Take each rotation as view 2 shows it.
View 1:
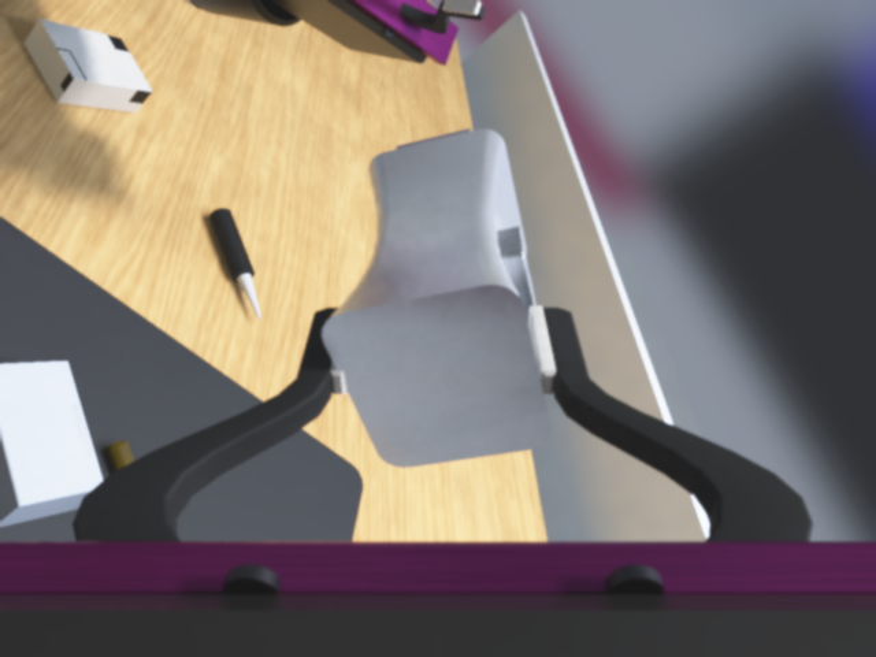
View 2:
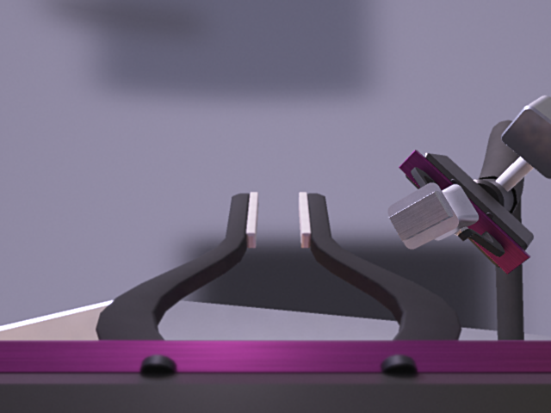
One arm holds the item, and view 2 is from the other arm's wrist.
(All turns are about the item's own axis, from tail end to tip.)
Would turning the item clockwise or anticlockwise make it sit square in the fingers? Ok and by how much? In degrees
Anticlockwise, 15°
